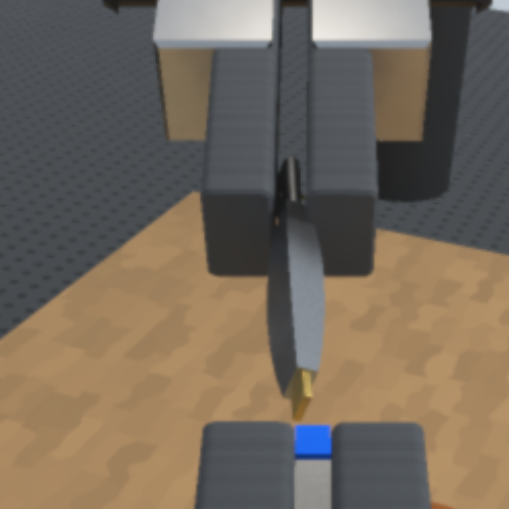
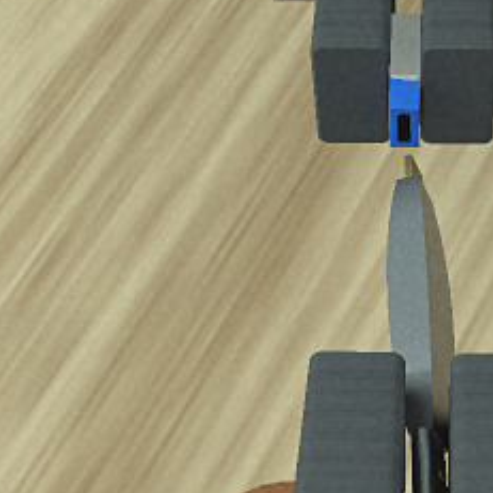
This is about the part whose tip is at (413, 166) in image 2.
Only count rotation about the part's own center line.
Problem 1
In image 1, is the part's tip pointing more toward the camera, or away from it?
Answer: Toward
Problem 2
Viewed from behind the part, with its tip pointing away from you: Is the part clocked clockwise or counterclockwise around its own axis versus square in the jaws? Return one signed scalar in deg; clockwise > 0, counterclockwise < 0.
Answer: -20
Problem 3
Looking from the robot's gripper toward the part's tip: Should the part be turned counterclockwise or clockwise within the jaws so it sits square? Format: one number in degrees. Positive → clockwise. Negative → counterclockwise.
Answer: +20
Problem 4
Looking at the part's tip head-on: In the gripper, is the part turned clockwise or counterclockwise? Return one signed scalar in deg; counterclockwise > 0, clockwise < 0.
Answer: -20
